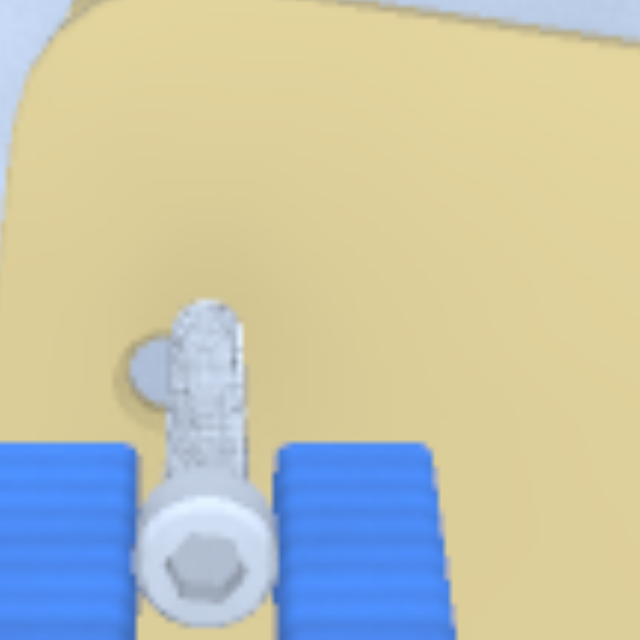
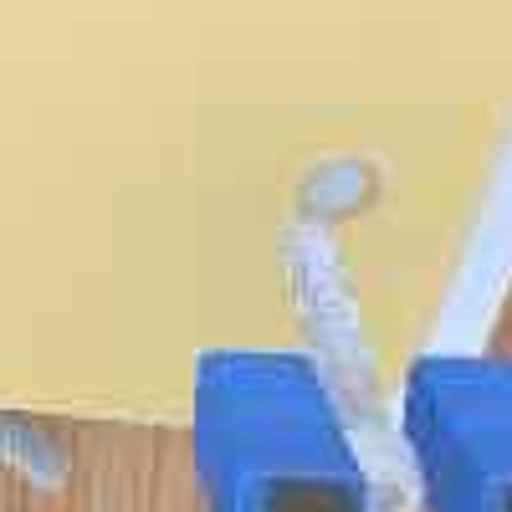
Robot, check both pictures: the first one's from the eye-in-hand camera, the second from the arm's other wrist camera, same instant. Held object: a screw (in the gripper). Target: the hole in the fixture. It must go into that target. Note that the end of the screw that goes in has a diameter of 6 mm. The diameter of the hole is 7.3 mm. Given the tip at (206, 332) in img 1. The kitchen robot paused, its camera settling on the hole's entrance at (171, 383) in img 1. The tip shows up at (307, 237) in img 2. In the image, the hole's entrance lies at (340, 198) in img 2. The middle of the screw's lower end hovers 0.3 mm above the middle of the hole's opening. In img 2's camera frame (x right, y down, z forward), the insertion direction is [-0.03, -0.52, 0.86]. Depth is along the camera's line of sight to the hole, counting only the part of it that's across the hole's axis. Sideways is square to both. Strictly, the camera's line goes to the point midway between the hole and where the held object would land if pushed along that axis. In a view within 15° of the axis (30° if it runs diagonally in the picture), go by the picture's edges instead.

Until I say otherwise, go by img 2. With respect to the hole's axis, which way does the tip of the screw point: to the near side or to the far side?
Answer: Near side
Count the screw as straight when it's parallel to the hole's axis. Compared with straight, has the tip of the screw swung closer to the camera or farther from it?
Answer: closer
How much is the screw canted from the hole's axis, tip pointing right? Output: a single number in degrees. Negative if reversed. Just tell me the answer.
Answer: 3
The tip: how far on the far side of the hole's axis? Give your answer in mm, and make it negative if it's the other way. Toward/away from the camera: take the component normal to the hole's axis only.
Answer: 3
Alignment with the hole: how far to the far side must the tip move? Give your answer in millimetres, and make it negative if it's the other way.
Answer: -3
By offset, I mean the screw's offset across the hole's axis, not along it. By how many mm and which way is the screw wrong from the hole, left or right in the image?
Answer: 5 mm left
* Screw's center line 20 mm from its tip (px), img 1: (206, 443)
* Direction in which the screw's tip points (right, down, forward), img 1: [-0.01, -0.26, 0.97]
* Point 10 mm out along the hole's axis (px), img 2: (363, 254)
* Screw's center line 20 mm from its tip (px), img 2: (341, 366)
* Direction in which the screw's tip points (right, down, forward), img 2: [0.01, -0.57, 0.82]
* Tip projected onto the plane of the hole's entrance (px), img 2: (307, 235)
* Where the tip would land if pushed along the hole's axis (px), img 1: (206, 330)
